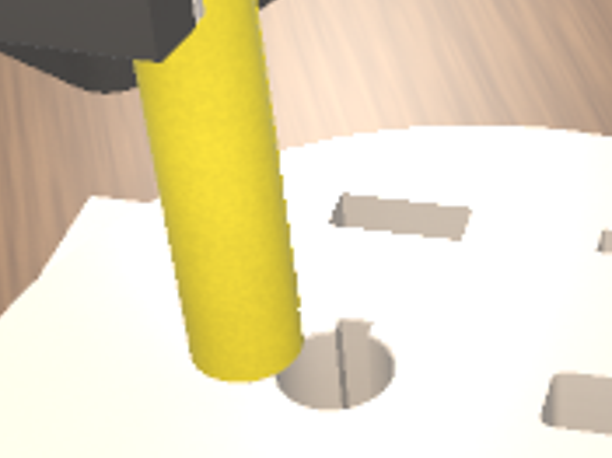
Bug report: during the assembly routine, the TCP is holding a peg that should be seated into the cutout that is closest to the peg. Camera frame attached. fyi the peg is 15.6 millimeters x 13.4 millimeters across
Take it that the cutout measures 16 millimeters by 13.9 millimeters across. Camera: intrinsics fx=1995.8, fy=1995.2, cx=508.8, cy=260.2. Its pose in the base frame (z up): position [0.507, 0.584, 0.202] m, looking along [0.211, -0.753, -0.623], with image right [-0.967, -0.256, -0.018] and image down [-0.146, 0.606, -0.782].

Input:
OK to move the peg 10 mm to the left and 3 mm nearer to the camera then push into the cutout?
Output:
No. That move goes the wrong way. Turn the peg 17° anticlockwise, as seen from its rear end. Shift the peg 10 mm to the right and 3 mm nearer to the camera. Then guide it straight in.

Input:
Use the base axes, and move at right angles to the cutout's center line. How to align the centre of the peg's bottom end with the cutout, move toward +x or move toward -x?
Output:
-x

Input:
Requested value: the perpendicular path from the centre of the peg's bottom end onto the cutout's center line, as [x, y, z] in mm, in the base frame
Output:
[-10.3, -1.2, 0.0]

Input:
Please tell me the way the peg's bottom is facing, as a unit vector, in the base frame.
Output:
[-0.03, 0.00, -1.00]

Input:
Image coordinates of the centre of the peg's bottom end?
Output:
(247, 348)

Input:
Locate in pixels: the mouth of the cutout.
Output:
(335, 368)

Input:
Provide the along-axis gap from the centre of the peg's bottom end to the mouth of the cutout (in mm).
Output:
2 mm

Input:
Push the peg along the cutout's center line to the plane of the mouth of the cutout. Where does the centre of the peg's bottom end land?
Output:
(249, 361)
